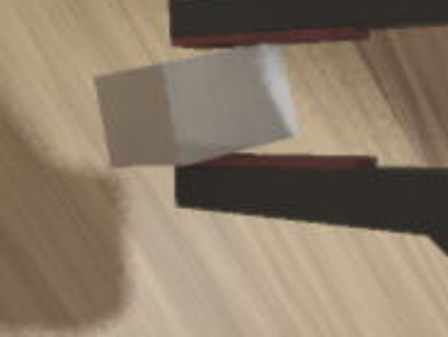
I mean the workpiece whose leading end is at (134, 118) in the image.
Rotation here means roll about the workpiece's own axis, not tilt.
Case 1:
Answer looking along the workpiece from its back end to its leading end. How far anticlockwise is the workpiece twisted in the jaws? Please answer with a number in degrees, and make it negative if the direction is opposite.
-3.8

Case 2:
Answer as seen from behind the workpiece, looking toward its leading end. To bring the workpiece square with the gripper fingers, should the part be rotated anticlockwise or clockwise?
anticlockwise

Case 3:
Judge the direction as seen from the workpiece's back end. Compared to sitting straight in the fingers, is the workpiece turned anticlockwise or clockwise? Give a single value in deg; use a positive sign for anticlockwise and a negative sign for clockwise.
-3.8
